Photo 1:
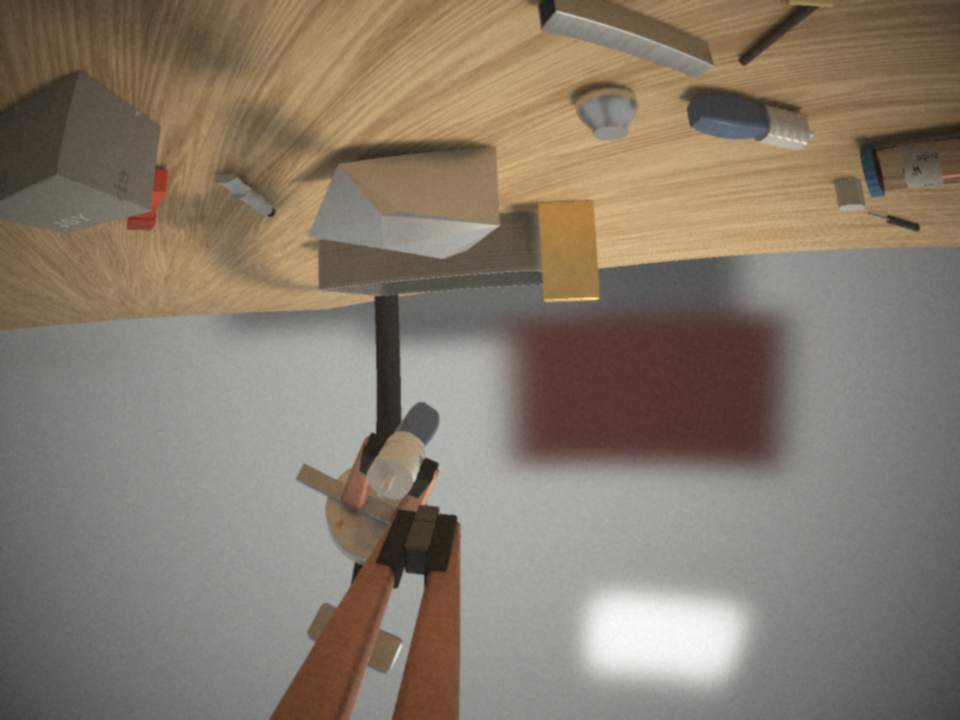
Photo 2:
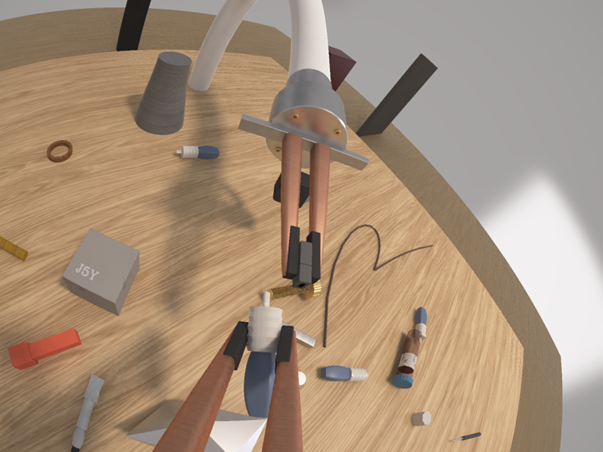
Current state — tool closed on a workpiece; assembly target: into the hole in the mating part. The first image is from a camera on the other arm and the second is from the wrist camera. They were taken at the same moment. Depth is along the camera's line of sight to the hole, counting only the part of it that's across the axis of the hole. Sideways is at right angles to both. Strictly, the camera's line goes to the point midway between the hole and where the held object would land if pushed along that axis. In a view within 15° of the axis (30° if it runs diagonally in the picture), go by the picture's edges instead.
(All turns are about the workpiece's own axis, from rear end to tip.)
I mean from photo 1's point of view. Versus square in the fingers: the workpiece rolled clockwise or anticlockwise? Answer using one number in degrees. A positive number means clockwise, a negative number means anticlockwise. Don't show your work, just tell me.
9

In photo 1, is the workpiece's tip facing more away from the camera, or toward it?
toward
